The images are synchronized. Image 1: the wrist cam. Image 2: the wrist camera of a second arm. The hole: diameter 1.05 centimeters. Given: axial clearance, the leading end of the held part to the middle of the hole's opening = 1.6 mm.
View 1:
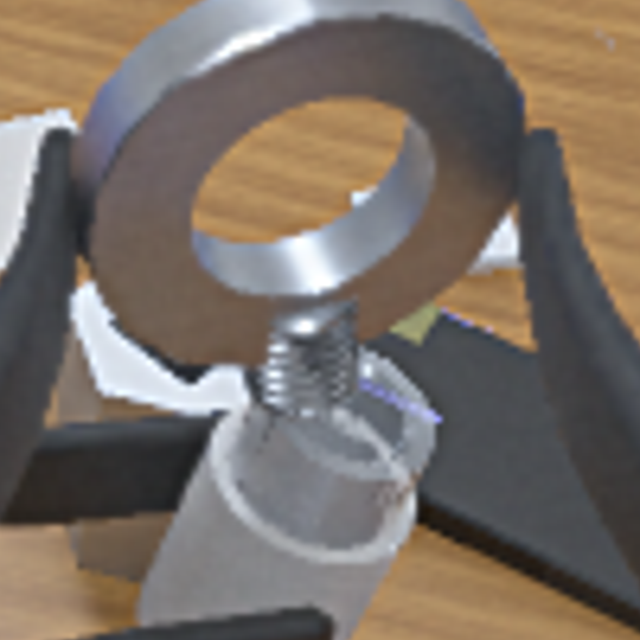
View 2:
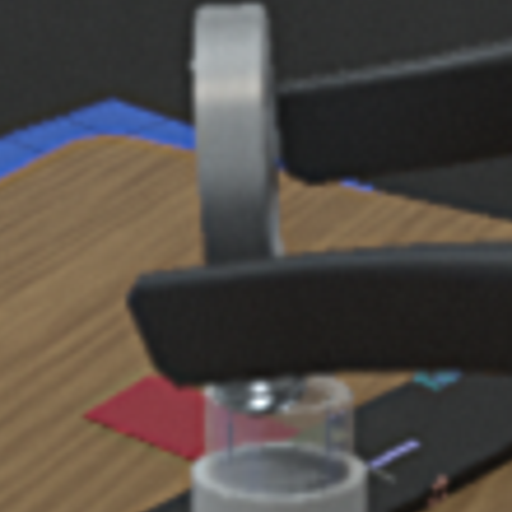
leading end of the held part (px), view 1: [300, 377]
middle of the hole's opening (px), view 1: [349, 407]
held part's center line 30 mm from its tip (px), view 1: [301, 100]
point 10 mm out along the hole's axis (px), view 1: [392, 323]
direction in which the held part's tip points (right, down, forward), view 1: [0.01, 0.80, 0.61]
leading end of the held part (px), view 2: [260, 389]
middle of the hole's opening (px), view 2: [279, 392]
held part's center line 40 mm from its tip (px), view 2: [229, 26]
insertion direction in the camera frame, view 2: [0.00, 0.97, 0.25]
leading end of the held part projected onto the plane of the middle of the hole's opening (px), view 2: [260, 404]
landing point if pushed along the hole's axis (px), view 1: [294, 390]
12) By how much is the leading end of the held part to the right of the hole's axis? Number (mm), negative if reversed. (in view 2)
-2.0
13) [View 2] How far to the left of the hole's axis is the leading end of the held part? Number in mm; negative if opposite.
2.0
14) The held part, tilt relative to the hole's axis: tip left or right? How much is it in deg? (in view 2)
right, 4°
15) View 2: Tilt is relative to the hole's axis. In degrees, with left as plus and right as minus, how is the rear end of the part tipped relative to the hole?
+4°
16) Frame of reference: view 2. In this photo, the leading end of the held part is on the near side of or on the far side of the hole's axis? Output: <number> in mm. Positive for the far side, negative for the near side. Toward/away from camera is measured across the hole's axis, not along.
-4.4
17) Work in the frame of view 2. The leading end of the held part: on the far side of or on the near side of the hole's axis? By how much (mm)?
near side, 4.4 mm
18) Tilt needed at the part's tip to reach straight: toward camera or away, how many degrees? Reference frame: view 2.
Toward, 20°
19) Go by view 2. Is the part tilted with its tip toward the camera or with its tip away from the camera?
It's tilted 20° with its tip away from the camera.
